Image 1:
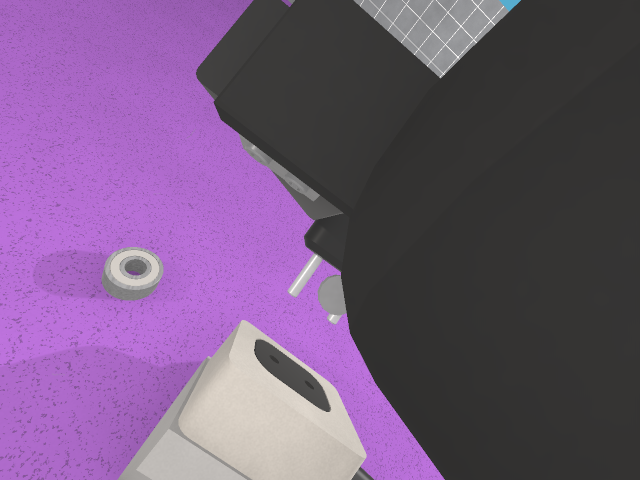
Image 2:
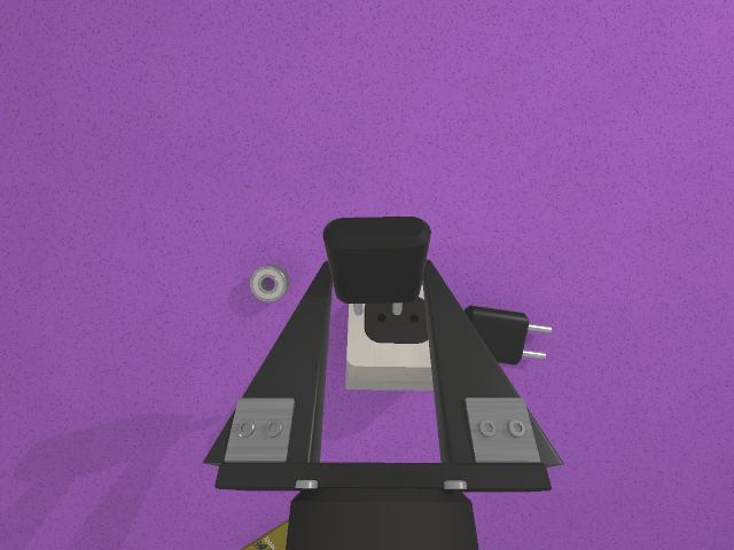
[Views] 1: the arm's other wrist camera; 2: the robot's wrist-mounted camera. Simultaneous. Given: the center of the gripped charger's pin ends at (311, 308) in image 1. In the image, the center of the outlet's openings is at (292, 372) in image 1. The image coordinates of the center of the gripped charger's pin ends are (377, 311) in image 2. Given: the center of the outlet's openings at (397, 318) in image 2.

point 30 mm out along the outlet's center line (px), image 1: (335, 314)
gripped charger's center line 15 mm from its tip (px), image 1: (333, 276)
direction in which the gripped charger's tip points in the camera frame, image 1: [-0.58, 0.81, -0.10]
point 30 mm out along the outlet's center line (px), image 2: (403, 289)
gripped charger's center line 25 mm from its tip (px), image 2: (377, 284)
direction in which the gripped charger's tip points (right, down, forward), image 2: [0.03, 0.57, 0.82]
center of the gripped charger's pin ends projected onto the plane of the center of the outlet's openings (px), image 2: (375, 335)
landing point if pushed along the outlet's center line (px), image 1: (267, 365)
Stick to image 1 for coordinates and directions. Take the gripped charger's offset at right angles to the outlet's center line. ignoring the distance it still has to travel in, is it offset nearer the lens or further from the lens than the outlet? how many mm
nearer the lens, 14.4 mm
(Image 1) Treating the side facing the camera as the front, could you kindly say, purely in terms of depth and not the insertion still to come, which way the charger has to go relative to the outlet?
Toward the back
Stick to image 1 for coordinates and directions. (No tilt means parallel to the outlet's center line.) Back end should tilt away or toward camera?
away
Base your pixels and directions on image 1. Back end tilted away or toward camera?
toward
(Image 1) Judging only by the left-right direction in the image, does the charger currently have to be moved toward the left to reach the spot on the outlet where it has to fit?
No
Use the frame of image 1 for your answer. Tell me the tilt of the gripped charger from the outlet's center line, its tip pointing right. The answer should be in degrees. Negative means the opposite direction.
+3
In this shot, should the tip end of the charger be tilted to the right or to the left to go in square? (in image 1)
It should be tilted to the left.
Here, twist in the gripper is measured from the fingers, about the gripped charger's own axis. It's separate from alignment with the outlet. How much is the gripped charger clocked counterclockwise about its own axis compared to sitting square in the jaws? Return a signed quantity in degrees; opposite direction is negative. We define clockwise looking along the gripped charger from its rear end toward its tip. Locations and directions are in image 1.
0
